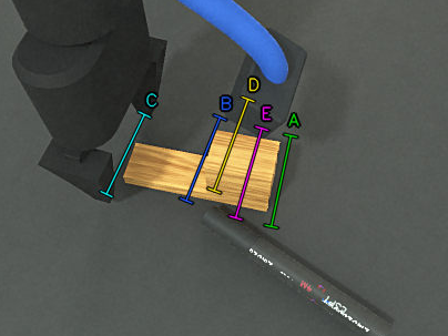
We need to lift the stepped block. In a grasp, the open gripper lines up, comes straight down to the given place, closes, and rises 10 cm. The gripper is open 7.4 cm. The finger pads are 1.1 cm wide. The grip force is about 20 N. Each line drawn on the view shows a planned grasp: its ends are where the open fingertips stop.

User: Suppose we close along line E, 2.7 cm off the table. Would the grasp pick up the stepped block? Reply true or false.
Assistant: true
